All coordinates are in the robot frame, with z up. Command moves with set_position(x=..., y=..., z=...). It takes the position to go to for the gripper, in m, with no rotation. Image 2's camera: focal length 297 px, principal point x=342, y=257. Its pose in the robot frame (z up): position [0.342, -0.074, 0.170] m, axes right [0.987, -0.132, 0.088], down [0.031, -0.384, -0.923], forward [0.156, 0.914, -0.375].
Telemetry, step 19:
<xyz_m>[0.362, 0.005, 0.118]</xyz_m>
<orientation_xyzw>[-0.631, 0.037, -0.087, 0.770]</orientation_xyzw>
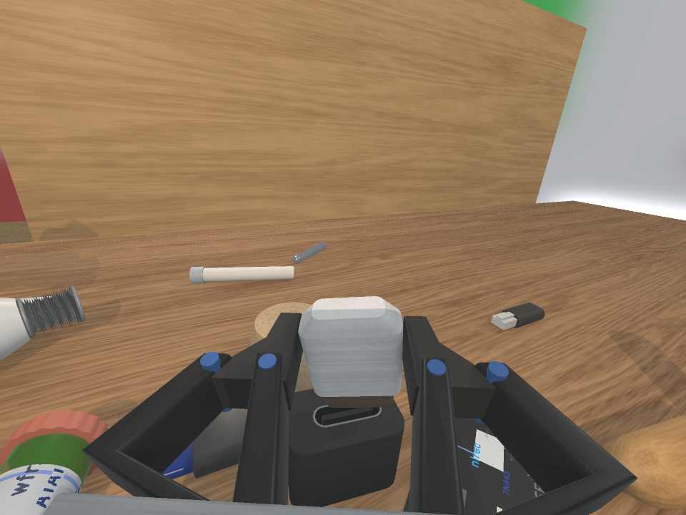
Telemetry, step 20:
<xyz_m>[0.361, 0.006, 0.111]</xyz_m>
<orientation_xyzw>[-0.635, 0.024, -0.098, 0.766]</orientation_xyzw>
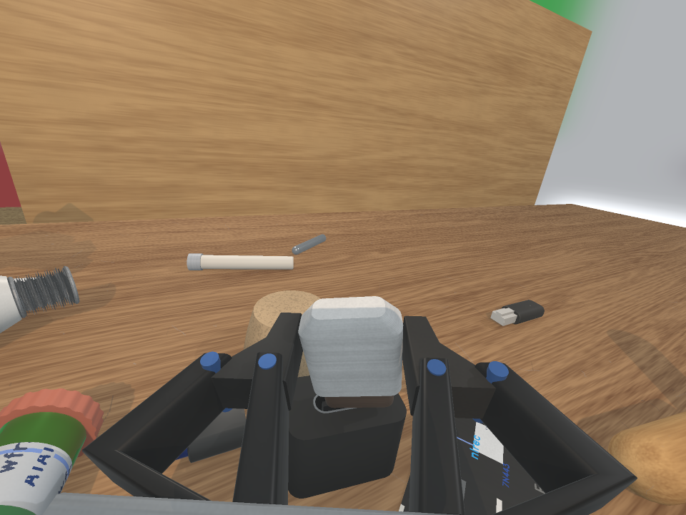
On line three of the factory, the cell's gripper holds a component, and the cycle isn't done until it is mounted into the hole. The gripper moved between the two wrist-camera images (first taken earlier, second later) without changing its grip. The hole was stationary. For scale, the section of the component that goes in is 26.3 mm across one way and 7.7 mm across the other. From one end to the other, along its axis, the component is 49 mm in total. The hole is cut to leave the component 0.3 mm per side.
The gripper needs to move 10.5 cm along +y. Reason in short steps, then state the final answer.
Now at [0.361, 0.006, 0.111]
Move by [0.000, 0.105, 0.000]
x: 0.361 + 0.000 = 0.361
y: 0.006 + 0.105 = 0.111
z: 0.111 + 0.000 = 0.111
Answer: set_position(x=0.361, y=0.111, z=0.111)
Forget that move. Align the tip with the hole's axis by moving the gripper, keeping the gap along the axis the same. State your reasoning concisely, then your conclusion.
Now at [0.361, 0.006, 0.111]
Move by [-0.003, 0.003, 0.000]
x: 0.361 - 0.003 = 0.358
y: 0.006 + 0.003 = 0.009
z: 0.111 + 0.000 = 0.111
Answer: set_position(x=0.358, y=0.009, z=0.111)
